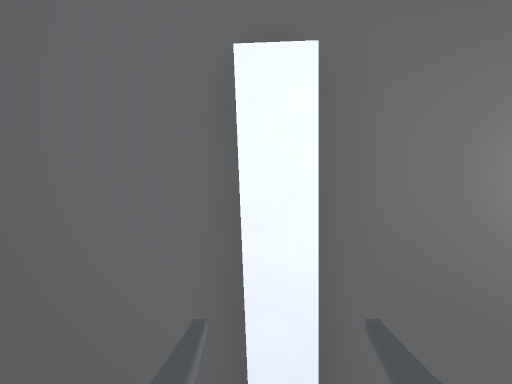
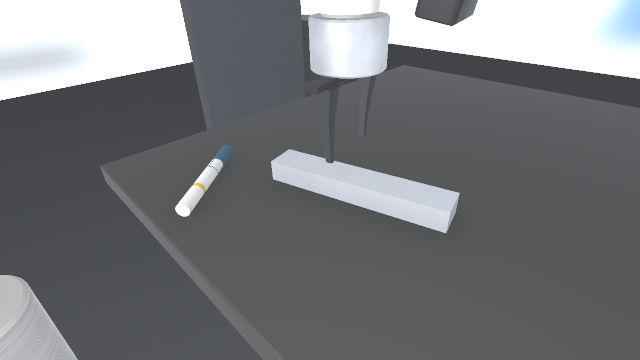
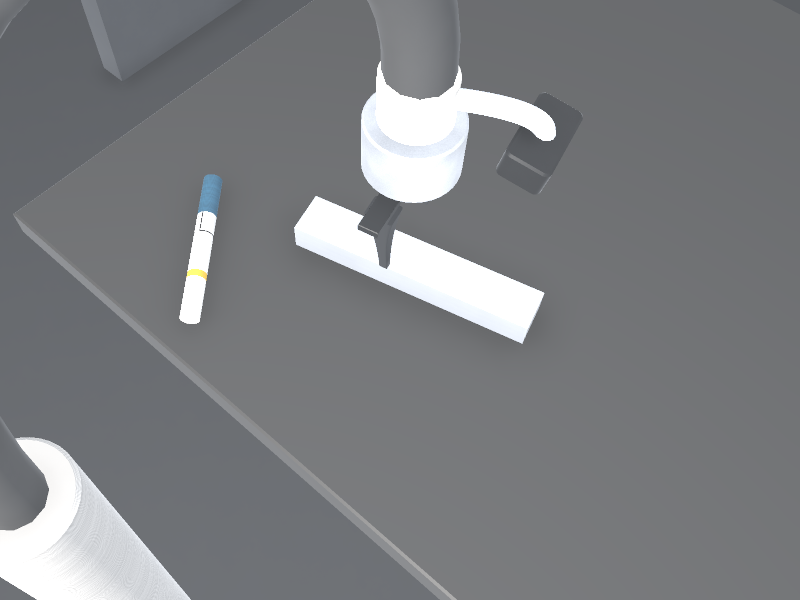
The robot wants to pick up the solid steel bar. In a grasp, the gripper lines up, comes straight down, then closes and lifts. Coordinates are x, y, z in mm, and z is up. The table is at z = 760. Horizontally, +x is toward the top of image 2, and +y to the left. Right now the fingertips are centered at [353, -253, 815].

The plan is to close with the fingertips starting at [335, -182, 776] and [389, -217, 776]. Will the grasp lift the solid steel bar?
No.
